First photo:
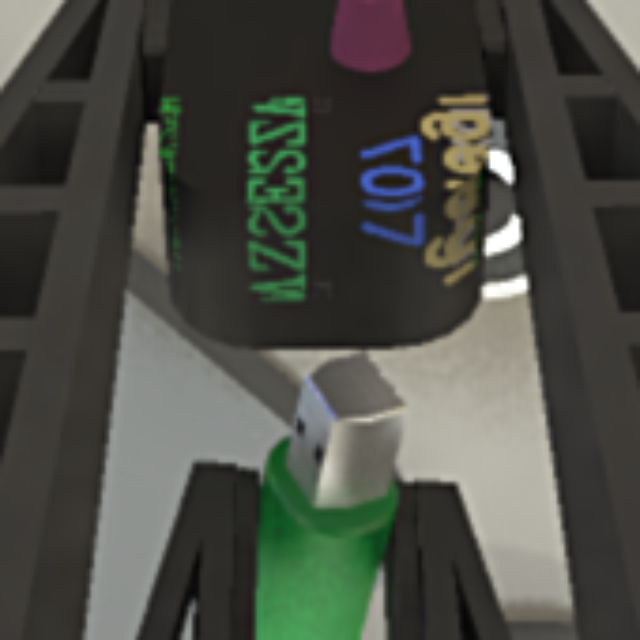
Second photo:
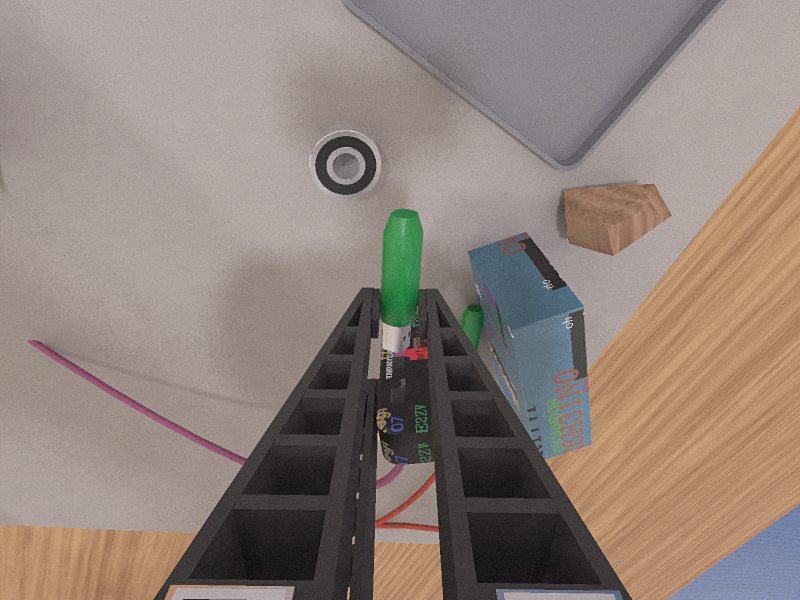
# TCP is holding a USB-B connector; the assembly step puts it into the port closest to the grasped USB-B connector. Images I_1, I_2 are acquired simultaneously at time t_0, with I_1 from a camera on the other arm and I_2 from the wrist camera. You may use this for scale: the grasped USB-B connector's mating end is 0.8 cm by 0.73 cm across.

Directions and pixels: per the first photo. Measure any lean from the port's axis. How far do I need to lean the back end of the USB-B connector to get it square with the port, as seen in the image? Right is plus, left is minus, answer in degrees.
10°
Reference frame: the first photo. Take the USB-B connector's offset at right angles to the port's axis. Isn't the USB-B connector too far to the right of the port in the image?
No
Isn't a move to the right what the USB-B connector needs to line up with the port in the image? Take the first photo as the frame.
Yes
